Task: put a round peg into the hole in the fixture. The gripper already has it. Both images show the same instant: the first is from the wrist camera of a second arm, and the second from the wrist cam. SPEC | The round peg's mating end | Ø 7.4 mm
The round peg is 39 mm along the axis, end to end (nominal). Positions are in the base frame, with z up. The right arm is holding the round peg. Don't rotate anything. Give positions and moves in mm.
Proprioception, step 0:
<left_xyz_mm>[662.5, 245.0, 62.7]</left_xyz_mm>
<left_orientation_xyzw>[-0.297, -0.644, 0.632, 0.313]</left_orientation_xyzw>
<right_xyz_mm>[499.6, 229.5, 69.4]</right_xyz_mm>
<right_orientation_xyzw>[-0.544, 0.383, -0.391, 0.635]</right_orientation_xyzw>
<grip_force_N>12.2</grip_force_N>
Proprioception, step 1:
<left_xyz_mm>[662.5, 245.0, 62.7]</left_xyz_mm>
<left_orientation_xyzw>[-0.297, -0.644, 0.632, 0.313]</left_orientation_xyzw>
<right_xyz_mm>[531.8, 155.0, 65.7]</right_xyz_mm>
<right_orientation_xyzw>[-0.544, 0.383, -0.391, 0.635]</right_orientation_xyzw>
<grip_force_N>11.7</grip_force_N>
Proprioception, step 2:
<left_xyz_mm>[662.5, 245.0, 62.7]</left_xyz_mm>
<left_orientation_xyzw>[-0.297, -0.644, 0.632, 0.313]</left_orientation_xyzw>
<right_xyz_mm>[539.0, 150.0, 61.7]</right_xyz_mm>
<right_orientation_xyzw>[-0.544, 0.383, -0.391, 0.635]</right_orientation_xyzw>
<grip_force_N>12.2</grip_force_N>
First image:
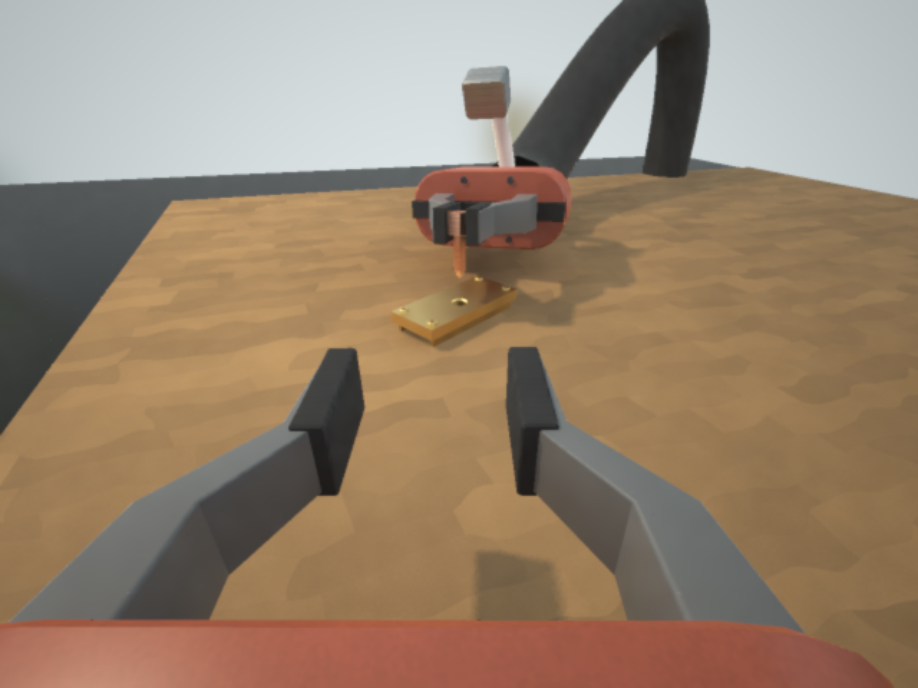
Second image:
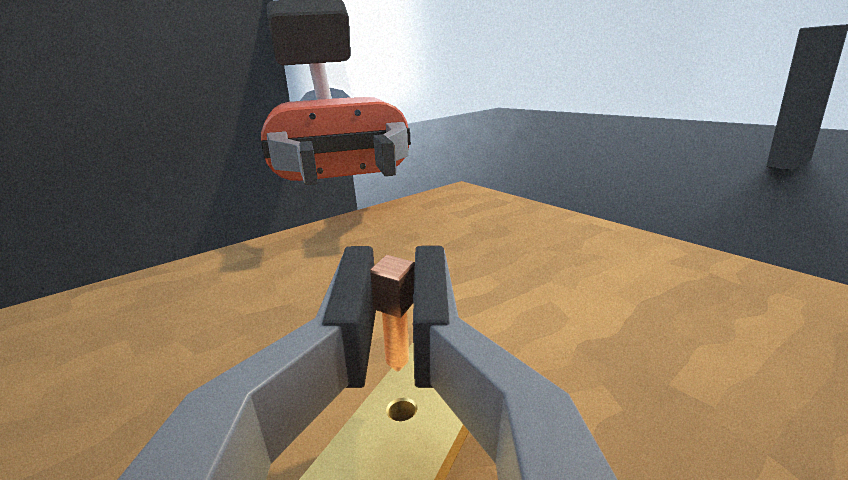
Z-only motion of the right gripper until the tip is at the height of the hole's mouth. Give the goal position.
[539.0, 150.0, 44.7]
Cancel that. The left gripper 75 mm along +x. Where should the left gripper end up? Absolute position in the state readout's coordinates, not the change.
[737.5, 245.0, 62.7]
